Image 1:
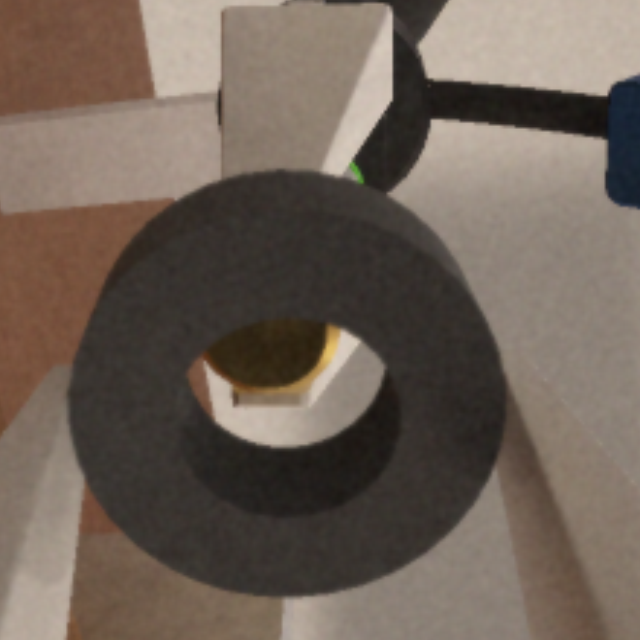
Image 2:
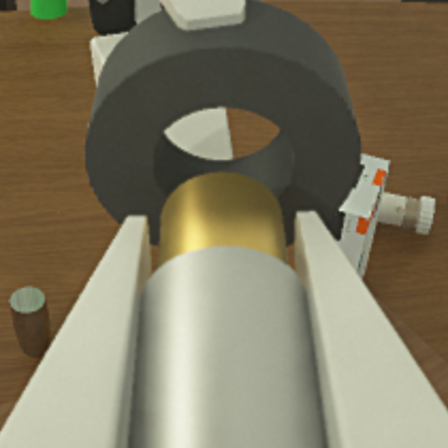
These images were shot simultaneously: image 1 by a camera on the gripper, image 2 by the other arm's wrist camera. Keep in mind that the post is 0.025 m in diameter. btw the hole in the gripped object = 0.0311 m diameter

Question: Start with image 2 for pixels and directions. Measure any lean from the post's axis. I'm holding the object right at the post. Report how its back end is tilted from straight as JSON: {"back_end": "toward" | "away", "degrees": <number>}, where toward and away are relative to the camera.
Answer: {"back_end": "toward", "degrees": 6}

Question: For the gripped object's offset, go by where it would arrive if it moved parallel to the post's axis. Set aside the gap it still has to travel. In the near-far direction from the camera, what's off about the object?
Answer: It's too near the camera.

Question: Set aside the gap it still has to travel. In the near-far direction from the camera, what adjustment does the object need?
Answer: Move it farther from the camera.

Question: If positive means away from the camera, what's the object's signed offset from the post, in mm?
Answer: -5 mm
